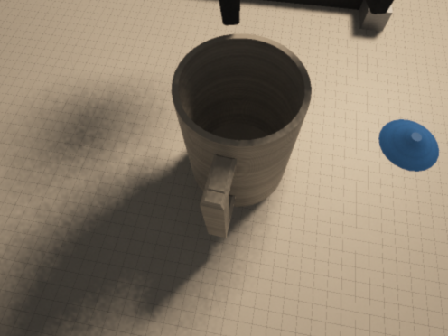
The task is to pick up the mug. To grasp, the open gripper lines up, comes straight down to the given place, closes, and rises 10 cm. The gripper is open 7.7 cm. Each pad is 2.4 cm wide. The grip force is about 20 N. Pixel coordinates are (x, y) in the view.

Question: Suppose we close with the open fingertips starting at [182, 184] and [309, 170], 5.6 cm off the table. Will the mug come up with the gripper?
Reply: Yes.
